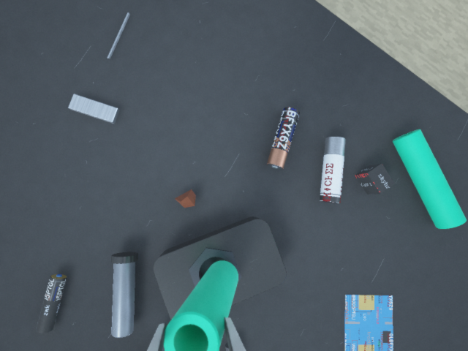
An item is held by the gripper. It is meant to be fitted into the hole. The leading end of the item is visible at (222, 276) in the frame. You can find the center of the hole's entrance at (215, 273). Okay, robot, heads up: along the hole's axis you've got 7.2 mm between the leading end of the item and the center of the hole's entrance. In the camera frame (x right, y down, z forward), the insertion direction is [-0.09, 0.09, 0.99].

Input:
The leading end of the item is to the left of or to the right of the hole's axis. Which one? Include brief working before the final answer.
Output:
Tip at (222, 276), hole at (215, 273)
Gap along the axis ≈ 7.2 mm
Pushed straight in, it lands at (222, 274)
Its miss has a component of 6.7 px to the right
Scale that way ≈ 1.1 px/mm
Offset = 6.7 / 1.1 = 6.1 mm
Final answer: Right
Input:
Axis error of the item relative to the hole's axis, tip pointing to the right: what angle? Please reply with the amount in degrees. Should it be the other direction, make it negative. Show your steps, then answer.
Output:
Tip at (222, 276)
50 mm back along its center line: (212, 298)
If it were straight, that would be at (225, 297)
The difference has a component of 13.4 px to the left
At about 1.43 px/mm, that's 13.4 / 1.43 = 9.4 mm
Its back end leans asin(9.4 / 50) = 11° that way, so its tip points to the right
Final answer: 11
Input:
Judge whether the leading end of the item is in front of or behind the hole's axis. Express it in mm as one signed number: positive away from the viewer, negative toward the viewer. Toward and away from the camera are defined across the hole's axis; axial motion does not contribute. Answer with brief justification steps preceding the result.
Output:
Tip at (222, 276), hole at (215, 273)
Gap along the axis ≈ 7.2 mm
Pushed straight in, it lands at (222, 274)
Its miss has a component of 2.1 px away from the viewer
Scale that way ≈ 1.12 px/mm
Offset = 2.1 / 1.12 = 1.9 mm
Final answer: 1.9
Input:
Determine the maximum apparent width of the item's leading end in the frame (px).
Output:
33 px
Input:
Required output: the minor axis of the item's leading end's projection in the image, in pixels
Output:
31 px
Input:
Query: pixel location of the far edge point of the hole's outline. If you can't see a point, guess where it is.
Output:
(217, 290)
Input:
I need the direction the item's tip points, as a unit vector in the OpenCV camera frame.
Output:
[0.10, 0.08, 0.99]
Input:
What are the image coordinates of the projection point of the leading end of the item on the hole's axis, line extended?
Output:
(215, 275)
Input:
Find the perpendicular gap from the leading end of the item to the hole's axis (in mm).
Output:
6.4 mm
